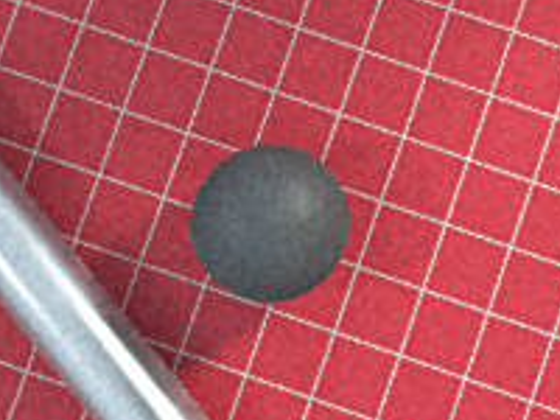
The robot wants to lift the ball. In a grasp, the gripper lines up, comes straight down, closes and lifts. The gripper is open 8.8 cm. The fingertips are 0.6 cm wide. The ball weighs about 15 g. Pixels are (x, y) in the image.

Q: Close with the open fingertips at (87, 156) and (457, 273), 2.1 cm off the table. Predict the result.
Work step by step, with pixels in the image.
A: Way in: clear.
The fingers overlap it by 1.5 cm from their tips.
Width at the pads: 3.4 cm
Once gripped, the pads press on it about 10° from head-on.
Weight: about 15 g
Center of mass: (271, 222), 0.2 cm horizontally from the middle of where it's gripped
The pads can hold that.
Answer: It's held firmly, and lifts cleanly.
